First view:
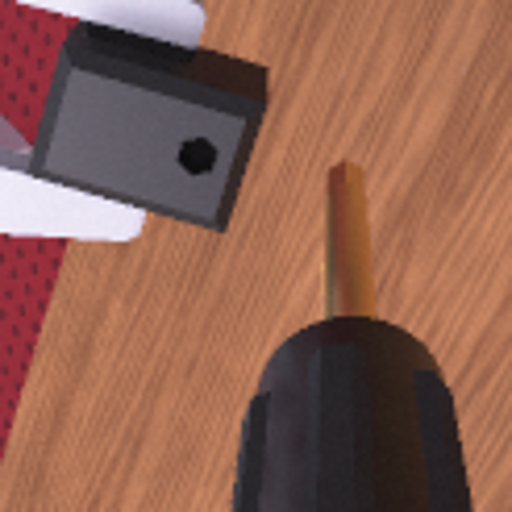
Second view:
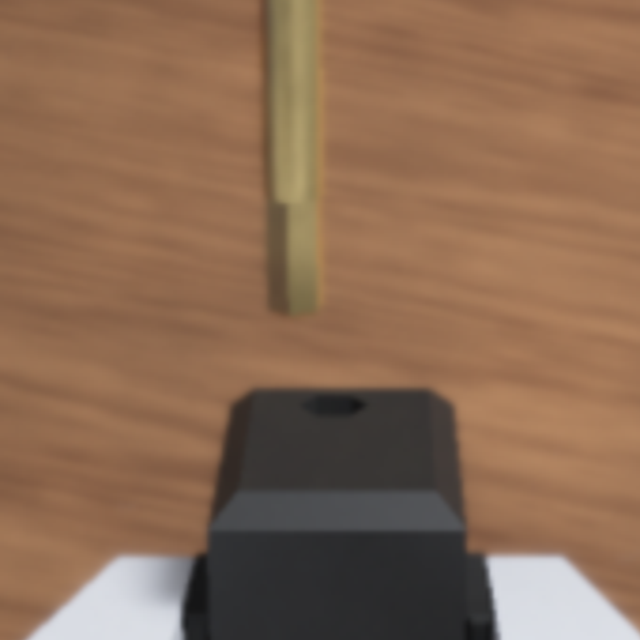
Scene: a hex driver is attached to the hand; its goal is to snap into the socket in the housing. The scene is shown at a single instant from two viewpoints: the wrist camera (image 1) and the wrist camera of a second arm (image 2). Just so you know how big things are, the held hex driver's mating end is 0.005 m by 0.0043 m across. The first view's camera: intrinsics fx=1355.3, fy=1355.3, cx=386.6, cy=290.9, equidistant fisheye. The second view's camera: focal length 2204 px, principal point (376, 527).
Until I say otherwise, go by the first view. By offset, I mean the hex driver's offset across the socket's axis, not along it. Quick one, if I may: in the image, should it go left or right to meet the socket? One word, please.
left
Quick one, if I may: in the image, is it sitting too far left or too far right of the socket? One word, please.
right
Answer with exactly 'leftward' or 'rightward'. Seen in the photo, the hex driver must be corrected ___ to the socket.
leftward
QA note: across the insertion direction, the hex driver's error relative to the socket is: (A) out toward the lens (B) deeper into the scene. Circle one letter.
B
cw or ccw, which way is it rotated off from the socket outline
ccw
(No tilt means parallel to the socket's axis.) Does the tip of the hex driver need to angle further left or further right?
Further left
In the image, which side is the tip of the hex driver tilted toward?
Right
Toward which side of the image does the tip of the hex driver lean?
Right
